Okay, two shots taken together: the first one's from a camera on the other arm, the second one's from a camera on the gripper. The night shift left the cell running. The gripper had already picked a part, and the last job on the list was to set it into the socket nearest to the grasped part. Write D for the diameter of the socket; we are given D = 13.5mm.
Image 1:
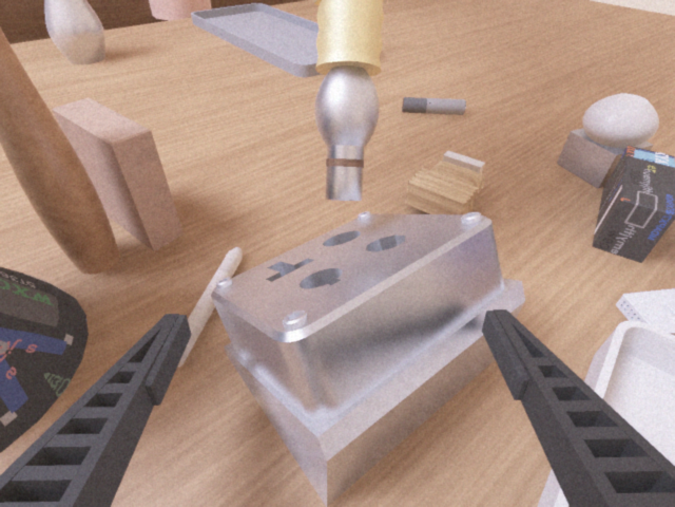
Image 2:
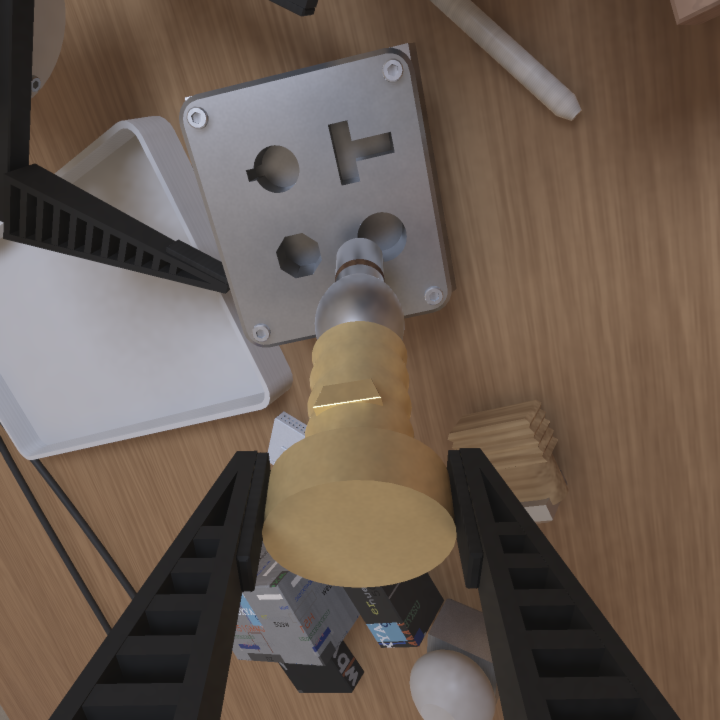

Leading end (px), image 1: (343, 199)
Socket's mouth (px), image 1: (341, 238)
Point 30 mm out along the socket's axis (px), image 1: (313, 152)
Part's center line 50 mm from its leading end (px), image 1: (349, 29)
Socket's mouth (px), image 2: (382, 237)
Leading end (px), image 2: (359, 257)
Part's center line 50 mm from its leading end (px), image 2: (359, 397)
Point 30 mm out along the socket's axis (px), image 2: (387, 260)
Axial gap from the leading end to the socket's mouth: 13.4 mm
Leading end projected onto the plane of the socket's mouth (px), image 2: (359, 247)
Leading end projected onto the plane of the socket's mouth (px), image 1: (355, 238)
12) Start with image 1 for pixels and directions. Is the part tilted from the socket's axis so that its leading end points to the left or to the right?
Left
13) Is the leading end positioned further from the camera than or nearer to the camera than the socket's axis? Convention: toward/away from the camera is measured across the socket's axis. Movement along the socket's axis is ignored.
Nearer
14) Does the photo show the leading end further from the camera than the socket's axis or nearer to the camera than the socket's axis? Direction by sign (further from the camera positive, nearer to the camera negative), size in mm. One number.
-5.0
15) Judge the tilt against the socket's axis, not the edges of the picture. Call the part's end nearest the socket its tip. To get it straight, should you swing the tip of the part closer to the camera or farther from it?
farther
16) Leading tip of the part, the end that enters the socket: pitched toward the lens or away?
Toward the lens
